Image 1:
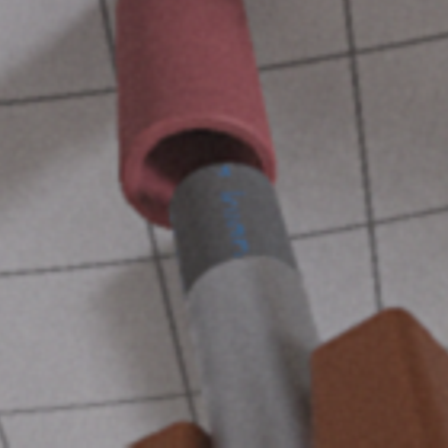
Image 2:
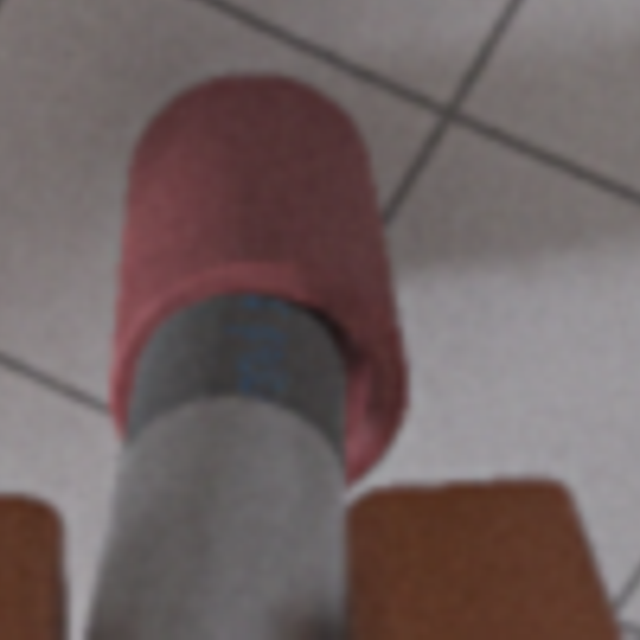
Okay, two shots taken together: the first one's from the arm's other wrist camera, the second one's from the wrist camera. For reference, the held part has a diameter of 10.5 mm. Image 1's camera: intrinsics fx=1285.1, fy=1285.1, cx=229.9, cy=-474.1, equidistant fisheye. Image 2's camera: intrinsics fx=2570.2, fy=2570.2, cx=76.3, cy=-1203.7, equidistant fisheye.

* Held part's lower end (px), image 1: [222, 202]
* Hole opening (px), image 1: [198, 177]
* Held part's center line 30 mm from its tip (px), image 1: [277, 427]
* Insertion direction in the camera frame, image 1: [-0.09, -0.16, 0.98]
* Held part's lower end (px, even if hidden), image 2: [240, 382]
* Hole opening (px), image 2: [260, 395]
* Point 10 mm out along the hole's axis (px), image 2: [263, 478]
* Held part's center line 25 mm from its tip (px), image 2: [219, 600]
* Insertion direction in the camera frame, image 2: [0.05, 0.18, 0.98]
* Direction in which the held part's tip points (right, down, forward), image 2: [0.09, 0.21, 0.97]
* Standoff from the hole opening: 2.9 mm
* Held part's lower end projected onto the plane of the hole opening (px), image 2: [239, 360]
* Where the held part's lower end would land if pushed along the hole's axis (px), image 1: [219, 185]
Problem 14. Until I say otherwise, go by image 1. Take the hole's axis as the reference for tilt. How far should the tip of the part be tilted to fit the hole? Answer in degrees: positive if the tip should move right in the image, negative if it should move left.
+3°
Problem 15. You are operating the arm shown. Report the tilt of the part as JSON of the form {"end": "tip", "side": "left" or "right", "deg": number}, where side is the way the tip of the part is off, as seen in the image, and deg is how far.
{"end": "tip", "side": "left", "deg": 3}
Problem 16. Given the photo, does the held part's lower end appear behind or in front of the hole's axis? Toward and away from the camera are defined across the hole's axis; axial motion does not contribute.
Behind
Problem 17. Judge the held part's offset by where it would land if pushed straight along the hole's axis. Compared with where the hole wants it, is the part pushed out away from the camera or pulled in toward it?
Pushed out
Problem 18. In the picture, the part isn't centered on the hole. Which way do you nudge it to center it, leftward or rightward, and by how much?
Leftward, 2.0 mm
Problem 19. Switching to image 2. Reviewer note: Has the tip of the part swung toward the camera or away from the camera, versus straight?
The tip has swung 2° away from the camera.
